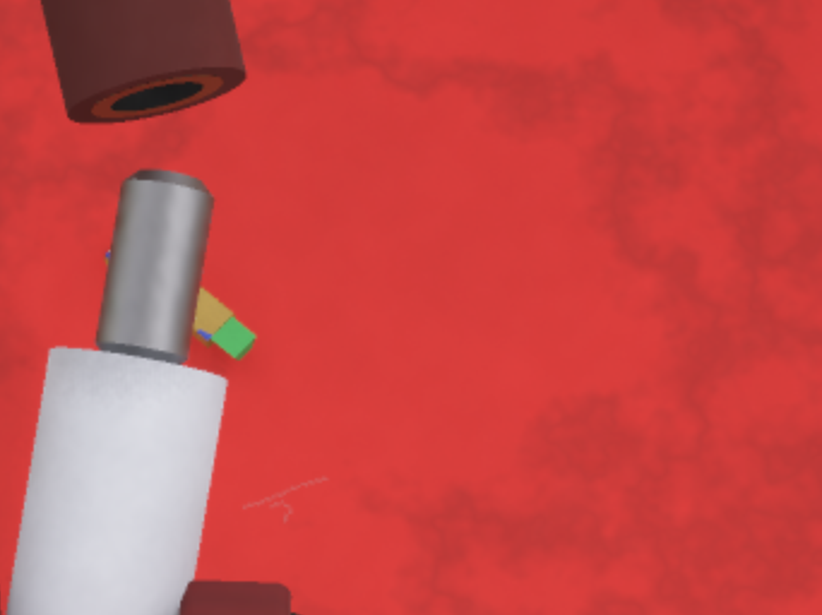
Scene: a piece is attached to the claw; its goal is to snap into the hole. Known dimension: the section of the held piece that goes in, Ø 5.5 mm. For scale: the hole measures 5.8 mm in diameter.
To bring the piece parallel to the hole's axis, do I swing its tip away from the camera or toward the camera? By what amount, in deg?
1° toward
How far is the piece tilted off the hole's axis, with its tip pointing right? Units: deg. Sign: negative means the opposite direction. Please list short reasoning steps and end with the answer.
Tip at (170, 177)
20 mm back along its center line: (113, 518)
If it were straight, that would be at (247, 514)
The difference has a component of 131.7 px left
At about 17.15 px/mm, that's 131.7 / 17.15 = 7.7 mm
Its tail end leans asin(7.7 / 20) = 23° that way, so its tip points right
So: 23
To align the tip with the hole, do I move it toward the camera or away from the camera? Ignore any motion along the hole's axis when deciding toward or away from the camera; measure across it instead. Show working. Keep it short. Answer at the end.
Tip at (170, 177), hole at (157, 96)
Gap along the axis ≈ 6.0 mm
Pushed straight in, it lands at (147, 75)
Its miss has a component of 22.5 px toward the camera
Scale that way ≈ 3.77 px/mm
Offset = 22.5 / 3.77 = 6.0 mm
So: Away
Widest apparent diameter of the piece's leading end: 66 px
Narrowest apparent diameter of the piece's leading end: 12 px
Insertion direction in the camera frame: [-0.22, -0.97, -0.05]
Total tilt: 23°
